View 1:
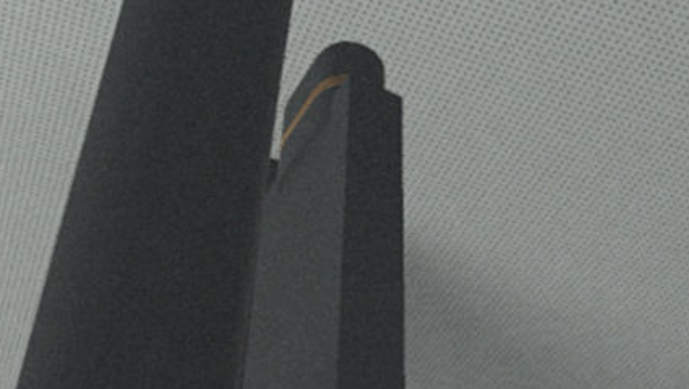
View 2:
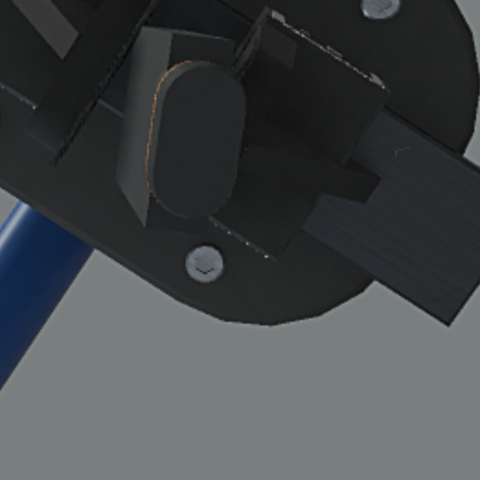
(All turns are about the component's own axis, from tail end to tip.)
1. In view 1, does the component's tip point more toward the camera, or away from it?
away

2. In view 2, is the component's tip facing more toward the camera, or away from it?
toward

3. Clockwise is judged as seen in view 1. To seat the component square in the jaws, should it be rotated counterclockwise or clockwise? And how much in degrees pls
25.3° counterclockwise
